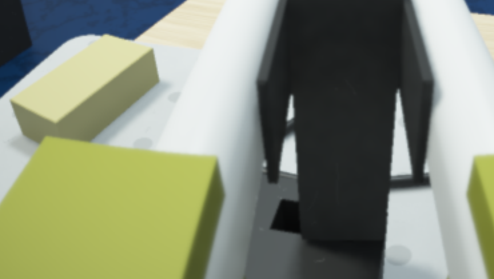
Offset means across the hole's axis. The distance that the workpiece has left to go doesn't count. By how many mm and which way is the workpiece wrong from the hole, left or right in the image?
8 mm right

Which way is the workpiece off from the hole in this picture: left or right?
right

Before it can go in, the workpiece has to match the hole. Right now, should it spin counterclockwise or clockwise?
clockwise

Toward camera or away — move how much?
4 mm away from the camera.

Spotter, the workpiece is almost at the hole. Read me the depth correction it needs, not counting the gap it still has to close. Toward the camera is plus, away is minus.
-4 mm
